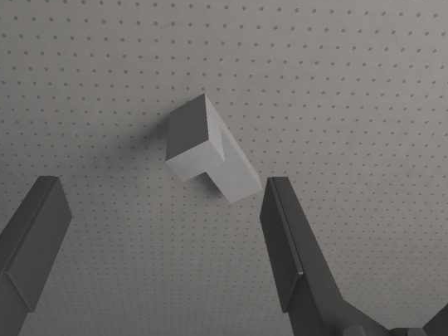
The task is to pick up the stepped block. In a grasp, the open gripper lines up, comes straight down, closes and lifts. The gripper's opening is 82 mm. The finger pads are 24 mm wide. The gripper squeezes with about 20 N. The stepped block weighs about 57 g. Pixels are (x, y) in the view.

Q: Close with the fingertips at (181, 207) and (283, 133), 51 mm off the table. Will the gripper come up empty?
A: Yes
